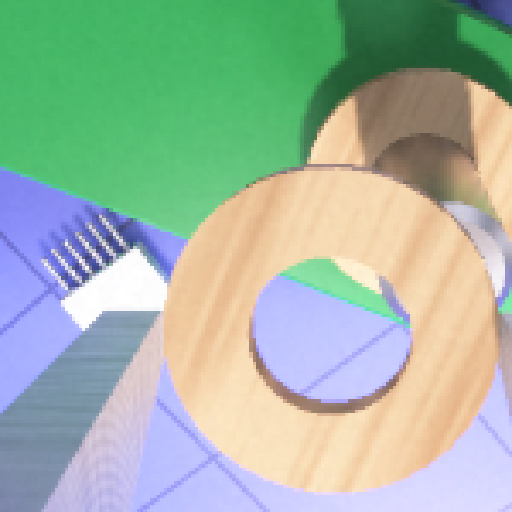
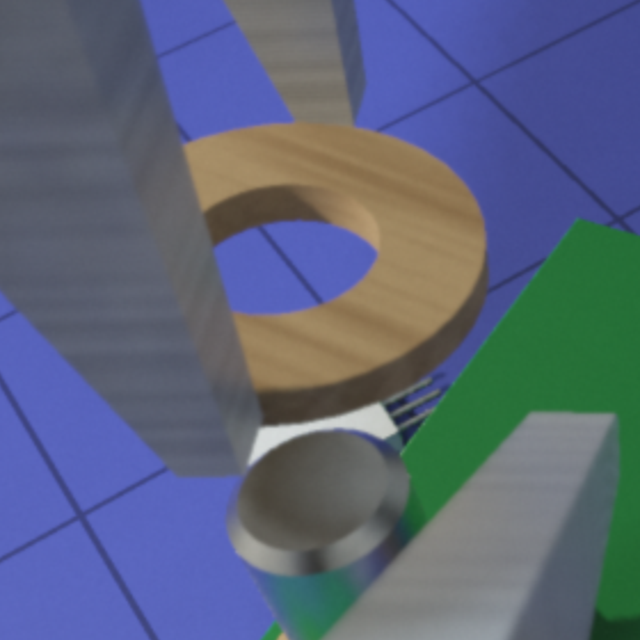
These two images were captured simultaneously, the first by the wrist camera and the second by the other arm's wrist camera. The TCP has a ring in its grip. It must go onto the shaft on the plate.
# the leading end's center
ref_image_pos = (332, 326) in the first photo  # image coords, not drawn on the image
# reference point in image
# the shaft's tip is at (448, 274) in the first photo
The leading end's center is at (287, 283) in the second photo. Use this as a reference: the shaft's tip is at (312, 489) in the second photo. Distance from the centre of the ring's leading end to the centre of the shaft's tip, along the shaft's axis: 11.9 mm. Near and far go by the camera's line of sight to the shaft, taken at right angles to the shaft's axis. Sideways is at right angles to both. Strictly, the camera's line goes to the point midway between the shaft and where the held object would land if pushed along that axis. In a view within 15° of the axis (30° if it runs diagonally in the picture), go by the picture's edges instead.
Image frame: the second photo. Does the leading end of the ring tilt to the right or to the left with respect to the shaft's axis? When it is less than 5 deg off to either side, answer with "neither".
Left
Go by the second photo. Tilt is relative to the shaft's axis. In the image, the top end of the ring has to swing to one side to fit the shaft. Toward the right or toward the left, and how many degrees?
Toward the left, 8°
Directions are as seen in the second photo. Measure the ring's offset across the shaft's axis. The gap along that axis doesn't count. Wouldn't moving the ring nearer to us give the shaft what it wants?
Yes
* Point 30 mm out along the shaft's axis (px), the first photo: (479, 391)
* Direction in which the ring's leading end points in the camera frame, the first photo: [0.09, -0.29, 0.95]
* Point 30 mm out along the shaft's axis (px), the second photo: (188, 237)
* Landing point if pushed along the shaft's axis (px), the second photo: (327, 374)
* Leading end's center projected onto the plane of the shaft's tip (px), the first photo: (332, 285)
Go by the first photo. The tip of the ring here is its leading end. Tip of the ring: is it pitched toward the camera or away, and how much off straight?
Away, 8°
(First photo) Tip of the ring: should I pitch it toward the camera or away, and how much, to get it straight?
Toward, 8°
